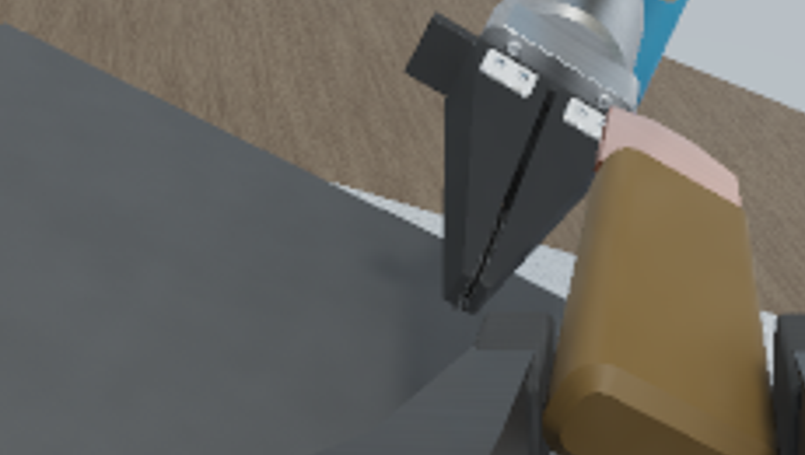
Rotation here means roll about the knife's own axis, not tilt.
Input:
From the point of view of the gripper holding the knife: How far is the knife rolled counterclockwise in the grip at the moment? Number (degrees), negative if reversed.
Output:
-30
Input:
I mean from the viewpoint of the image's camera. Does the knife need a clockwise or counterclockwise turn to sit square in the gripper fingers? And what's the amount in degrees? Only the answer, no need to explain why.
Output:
Counterclockwise, 30°
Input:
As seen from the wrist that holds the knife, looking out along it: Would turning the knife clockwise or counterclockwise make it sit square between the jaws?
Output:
Counterclockwise
